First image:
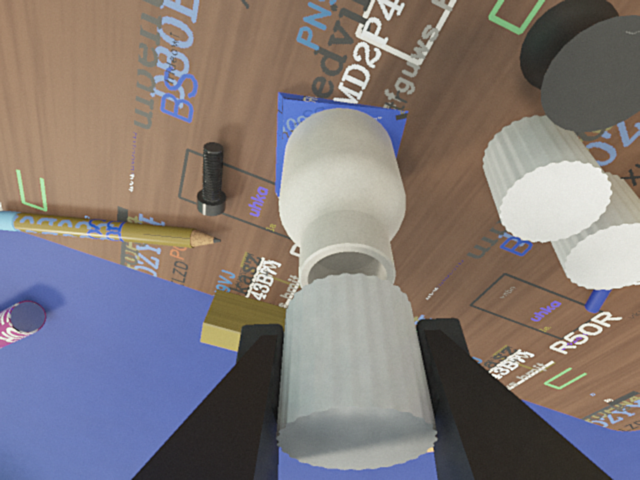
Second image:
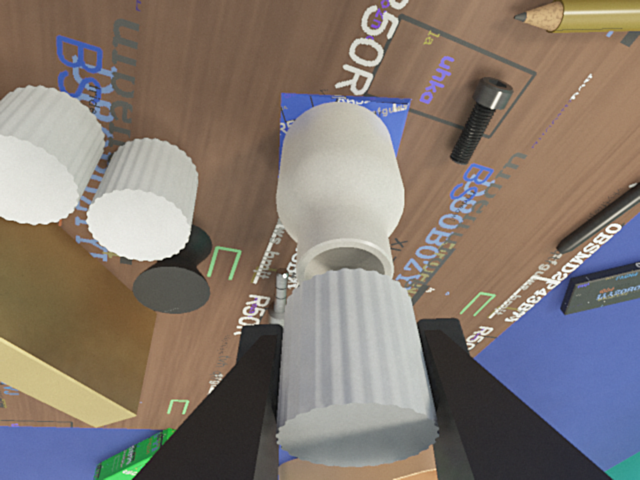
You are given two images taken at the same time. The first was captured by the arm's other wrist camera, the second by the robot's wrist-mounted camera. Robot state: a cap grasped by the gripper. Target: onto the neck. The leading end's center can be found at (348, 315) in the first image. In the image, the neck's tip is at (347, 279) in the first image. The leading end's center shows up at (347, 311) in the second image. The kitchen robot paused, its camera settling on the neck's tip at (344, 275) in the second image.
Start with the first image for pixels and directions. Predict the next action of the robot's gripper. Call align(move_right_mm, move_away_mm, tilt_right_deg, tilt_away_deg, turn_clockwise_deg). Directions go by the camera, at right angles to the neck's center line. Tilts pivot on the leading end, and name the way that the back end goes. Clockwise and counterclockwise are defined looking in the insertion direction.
align(0.3, 0.0, 0, 0, 0)
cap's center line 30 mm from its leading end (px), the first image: (356, 438)
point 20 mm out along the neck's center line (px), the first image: (351, 342)
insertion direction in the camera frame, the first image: [0.00, -0.68, 0.74]
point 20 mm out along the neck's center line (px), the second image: (348, 338)
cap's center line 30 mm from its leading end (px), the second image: (356, 435)
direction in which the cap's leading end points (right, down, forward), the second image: [-0.01, -0.68, 0.73]
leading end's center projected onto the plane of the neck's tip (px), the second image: (345, 275)
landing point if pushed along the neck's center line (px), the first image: (346, 279)

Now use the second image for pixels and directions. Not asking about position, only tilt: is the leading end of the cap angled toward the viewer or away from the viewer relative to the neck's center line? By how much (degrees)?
0°
